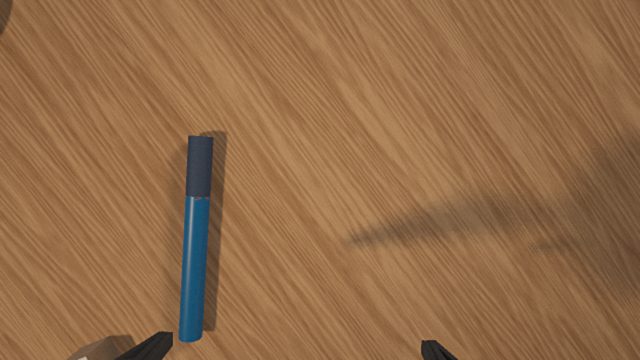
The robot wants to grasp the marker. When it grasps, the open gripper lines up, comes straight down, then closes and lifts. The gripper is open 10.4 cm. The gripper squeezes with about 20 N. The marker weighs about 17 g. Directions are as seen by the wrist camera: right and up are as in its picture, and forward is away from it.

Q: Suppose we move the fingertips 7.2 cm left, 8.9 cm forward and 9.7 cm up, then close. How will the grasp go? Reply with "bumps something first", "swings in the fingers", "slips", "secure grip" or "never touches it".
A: secure grip
